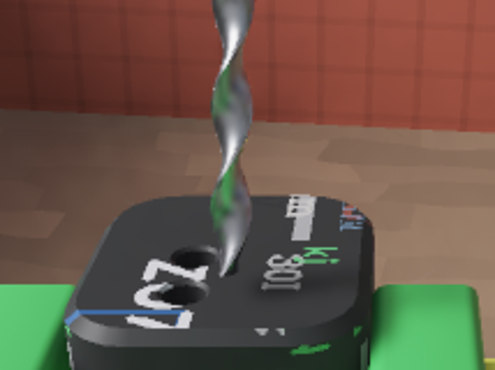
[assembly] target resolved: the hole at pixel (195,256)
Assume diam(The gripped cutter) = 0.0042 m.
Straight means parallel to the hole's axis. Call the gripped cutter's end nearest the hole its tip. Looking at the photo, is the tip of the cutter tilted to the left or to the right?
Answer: To the left.
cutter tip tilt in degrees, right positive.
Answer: -5.1
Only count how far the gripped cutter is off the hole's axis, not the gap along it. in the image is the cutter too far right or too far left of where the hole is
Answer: too far right
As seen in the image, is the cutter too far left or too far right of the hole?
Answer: Too far right
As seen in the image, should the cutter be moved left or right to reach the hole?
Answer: Left
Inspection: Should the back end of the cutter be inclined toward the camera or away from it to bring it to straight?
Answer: The back end should be inclined 11.3° toward the camera.
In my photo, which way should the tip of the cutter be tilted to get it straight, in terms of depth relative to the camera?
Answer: Away from the camera
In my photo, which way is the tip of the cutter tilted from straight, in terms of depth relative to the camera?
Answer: Toward the camera
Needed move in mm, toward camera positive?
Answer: -8.4 mm
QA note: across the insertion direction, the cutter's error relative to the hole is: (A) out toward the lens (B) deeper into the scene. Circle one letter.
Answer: A
